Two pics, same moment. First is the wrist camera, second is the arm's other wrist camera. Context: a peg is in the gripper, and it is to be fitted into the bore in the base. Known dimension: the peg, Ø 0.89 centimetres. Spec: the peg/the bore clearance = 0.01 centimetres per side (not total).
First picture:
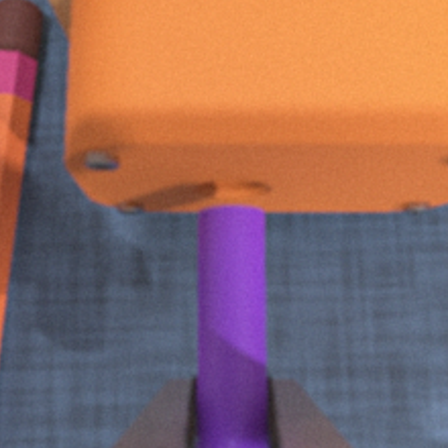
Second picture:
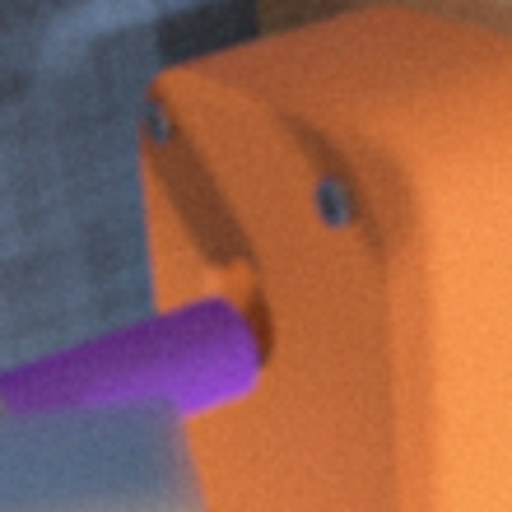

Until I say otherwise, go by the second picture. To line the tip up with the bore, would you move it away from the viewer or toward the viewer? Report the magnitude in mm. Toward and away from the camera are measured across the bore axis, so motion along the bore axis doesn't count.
4.5 mm away
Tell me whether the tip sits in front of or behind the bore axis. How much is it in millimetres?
4.5 mm in front
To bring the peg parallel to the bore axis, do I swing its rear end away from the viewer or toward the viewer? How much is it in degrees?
0°
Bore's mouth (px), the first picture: (232, 189)
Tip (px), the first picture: (231, 212)
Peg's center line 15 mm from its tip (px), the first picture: (231, 326)
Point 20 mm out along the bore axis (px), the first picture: (232, 332)
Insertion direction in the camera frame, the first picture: [0.00, -0.98, 0.22]
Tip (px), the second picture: (227, 344)
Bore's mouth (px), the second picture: (238, 310)
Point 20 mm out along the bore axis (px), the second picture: (40, 382)
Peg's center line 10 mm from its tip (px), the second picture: (126, 381)
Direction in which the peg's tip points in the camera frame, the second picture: [0.90, -0.33, 0.29]
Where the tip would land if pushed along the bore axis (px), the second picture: (270, 328)
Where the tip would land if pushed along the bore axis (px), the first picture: (231, 180)
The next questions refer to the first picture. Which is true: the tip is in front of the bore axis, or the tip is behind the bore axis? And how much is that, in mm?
5.1 mm in front
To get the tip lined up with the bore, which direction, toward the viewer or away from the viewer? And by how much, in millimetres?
5.1 mm away
